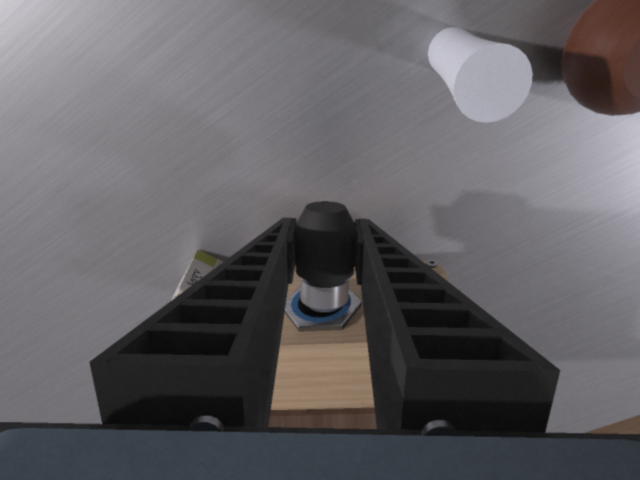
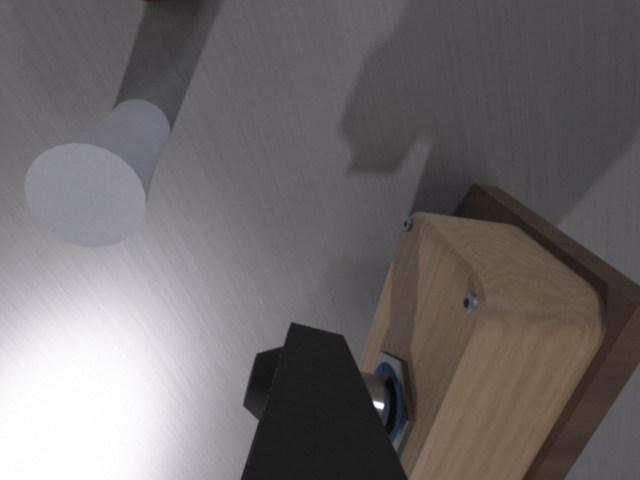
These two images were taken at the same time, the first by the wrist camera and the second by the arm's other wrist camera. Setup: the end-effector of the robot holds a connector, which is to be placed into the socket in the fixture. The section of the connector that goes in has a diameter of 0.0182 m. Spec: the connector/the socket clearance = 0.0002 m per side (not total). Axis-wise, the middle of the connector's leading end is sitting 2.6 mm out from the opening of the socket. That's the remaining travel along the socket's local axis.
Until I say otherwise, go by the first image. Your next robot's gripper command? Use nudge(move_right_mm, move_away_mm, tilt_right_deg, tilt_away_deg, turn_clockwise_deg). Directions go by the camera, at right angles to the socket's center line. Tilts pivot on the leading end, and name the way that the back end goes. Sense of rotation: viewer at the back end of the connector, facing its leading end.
nudge(-1.2, 4.3, -6, -10, 0)
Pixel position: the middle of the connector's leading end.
(324, 303)
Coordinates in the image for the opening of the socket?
(321, 302)
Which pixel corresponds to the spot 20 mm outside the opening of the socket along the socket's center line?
(316, 259)
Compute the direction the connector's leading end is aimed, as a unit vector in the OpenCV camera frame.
[-0.01, 0.93, 0.36]
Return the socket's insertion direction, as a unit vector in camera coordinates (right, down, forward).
[0.08, 0.85, 0.51]
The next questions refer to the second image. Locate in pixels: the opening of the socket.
(384, 403)
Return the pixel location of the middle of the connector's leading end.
(381, 409)
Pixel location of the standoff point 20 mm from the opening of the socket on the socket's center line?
(319, 401)
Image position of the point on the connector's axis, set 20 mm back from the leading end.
(314, 394)
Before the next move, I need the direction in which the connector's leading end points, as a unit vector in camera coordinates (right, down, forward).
[0.96, 0.26, 0.12]
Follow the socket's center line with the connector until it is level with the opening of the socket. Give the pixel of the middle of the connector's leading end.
(390, 410)
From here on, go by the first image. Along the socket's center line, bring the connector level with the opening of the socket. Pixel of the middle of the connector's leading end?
(324, 308)
